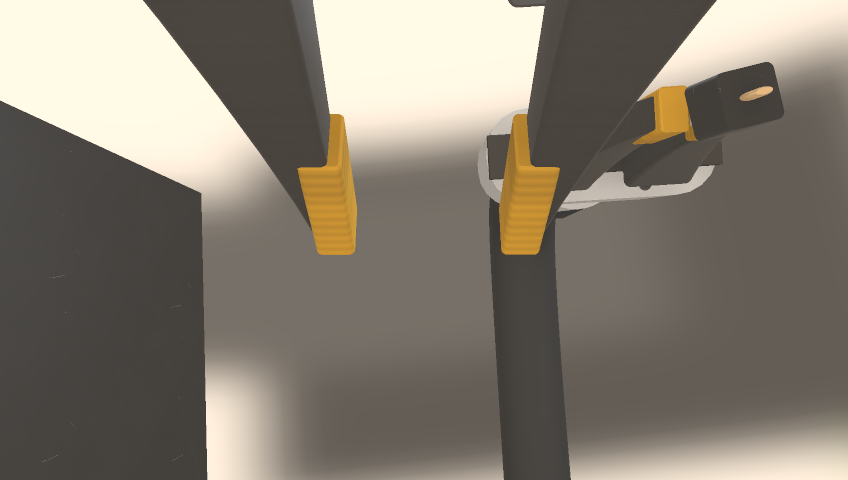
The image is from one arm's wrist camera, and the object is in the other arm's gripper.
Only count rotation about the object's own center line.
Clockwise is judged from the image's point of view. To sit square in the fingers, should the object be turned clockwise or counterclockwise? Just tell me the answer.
Clockwise
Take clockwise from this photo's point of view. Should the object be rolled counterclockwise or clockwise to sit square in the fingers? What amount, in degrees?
Clockwise, 10 degrees
